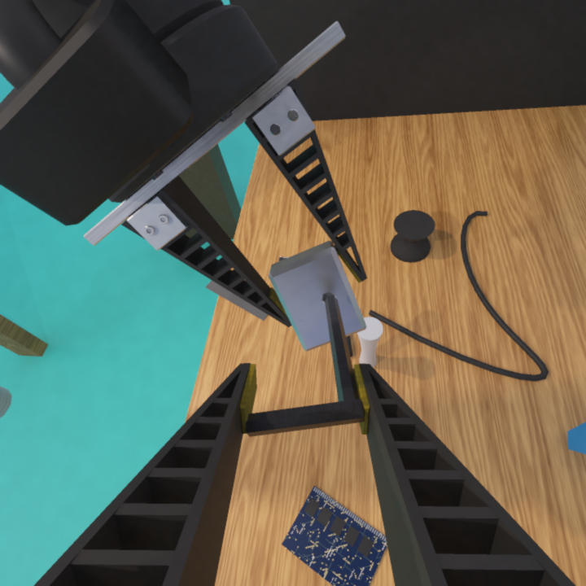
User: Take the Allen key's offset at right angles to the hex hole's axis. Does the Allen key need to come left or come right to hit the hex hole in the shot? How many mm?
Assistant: Left, 1 mm
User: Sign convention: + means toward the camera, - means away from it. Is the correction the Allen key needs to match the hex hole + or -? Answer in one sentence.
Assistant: The correction is -.
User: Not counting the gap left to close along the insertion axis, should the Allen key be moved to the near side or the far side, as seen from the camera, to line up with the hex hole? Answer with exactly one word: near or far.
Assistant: far
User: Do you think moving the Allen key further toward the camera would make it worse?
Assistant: Yes
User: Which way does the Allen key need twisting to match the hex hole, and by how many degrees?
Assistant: Counterclockwise, 14°
